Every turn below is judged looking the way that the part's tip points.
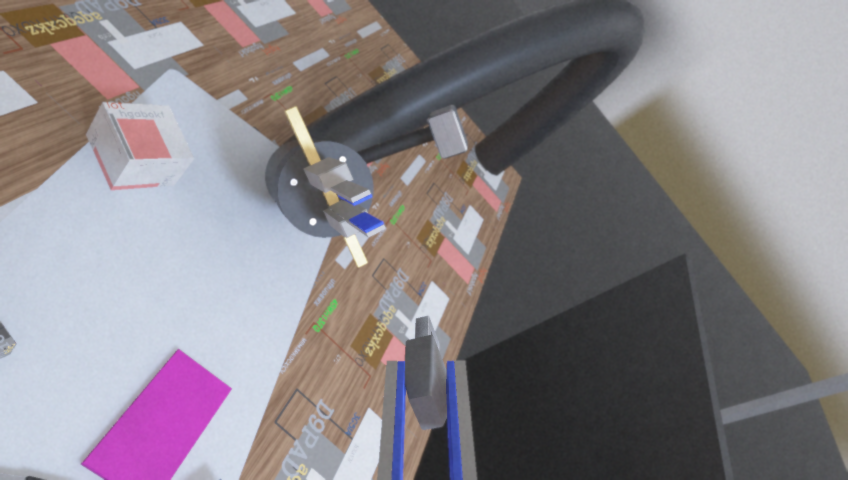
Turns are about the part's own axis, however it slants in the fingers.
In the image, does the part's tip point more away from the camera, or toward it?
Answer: Away

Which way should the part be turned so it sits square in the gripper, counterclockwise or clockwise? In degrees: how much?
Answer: Clockwise, 17°
